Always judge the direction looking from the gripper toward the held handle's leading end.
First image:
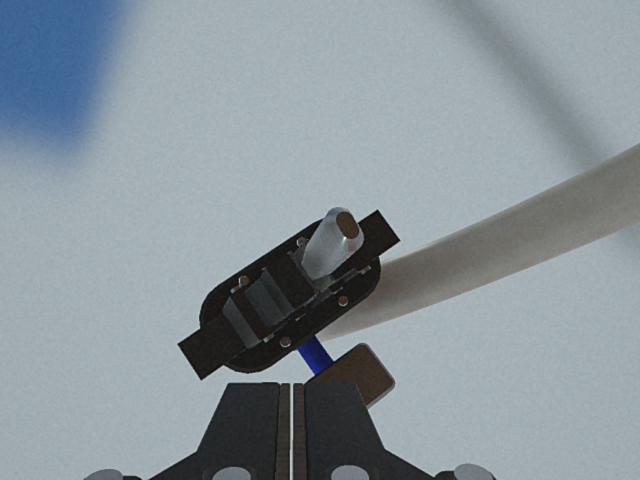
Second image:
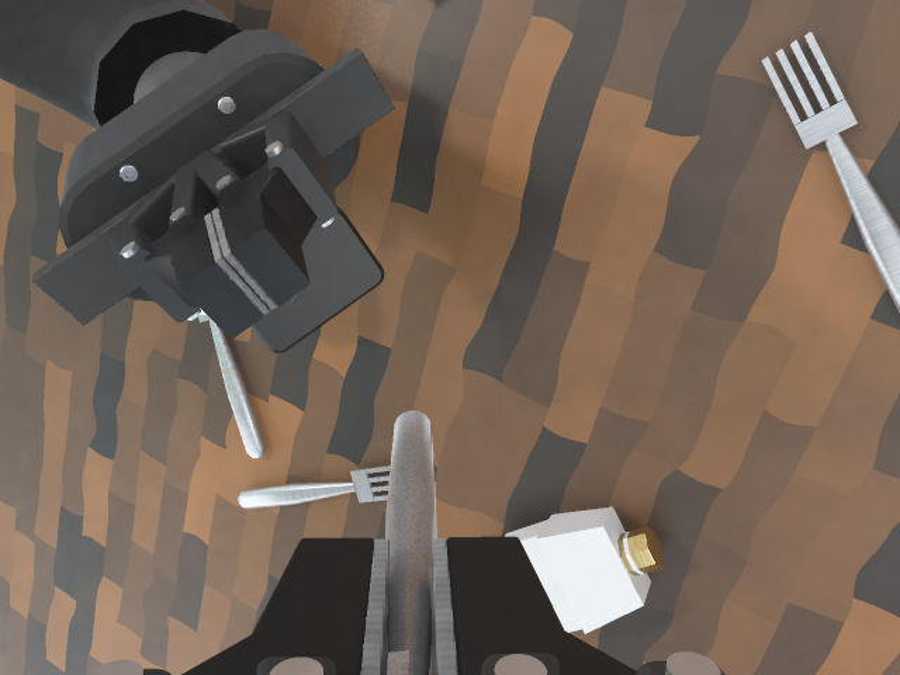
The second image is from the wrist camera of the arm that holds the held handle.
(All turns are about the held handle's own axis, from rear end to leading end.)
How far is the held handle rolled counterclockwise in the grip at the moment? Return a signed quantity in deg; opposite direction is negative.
+6

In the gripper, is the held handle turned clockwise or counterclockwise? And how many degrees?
6° counterclockwise

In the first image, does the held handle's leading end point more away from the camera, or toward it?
Toward
